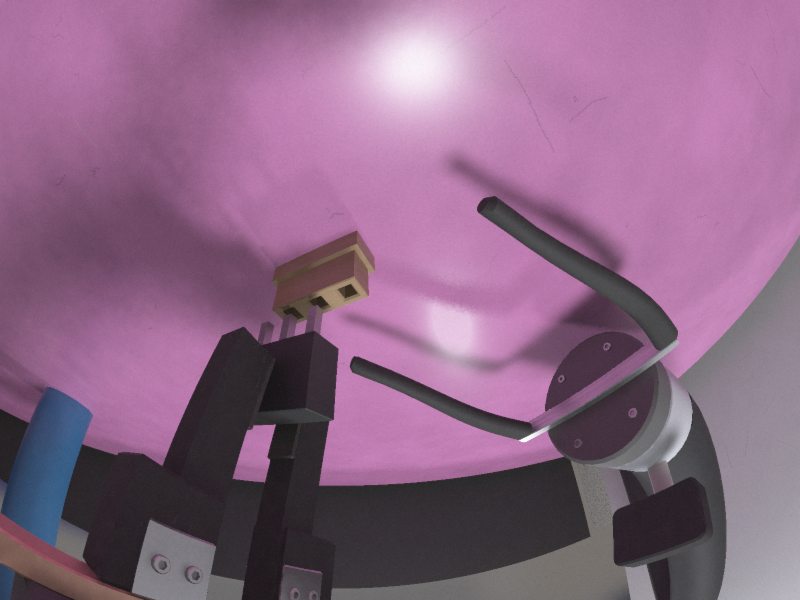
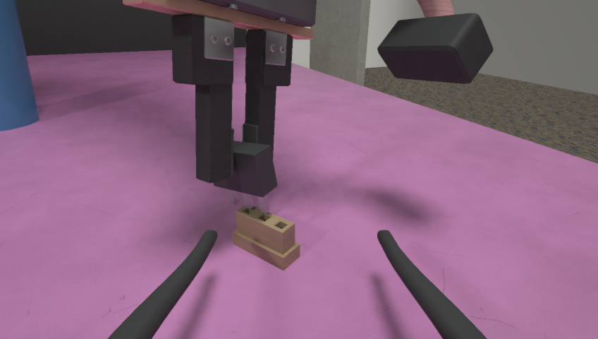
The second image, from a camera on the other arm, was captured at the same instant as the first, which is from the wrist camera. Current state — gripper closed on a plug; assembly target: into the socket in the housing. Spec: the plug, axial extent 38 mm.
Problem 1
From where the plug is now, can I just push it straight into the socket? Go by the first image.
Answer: No. Swing the plug's rear end 8° closer to the camera, pivoting on its leading end. Twist it 2° clockwise, as seen from its rear end. Move the plug 0.94 cm right and 0.72 cm closer to the camera. Then push it straight in.
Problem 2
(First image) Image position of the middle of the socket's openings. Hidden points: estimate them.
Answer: [318, 304]
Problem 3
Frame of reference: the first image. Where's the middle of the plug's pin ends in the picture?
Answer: [290, 317]
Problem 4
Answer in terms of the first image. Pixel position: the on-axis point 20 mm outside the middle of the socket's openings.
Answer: [314, 351]
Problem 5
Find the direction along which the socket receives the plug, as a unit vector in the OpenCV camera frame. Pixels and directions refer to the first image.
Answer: [-0.09, -0.73, 0.68]
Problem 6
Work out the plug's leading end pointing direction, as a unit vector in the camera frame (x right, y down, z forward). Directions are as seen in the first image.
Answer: [-0.02, -0.81, 0.59]
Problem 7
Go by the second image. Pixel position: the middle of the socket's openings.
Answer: [264, 216]
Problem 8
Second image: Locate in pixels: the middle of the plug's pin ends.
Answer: [249, 206]
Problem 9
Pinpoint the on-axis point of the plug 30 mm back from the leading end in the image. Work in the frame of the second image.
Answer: [238, 159]
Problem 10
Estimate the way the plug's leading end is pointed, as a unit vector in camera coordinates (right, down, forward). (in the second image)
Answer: [0.14, 0.90, 0.40]
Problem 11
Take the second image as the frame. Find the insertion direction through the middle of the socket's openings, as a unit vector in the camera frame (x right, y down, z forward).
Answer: [0.00, 0.91, 0.41]
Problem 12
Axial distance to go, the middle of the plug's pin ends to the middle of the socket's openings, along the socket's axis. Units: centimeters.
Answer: 0.19 cm
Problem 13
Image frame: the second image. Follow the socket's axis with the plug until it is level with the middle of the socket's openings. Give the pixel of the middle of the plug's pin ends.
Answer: [249, 209]
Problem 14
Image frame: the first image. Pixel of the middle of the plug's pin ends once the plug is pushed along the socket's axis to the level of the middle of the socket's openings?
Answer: [291, 313]
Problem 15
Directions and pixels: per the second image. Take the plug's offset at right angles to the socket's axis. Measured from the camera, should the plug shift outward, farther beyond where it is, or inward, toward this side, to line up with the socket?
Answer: Inward
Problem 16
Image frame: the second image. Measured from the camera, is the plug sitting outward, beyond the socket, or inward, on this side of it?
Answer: Outward
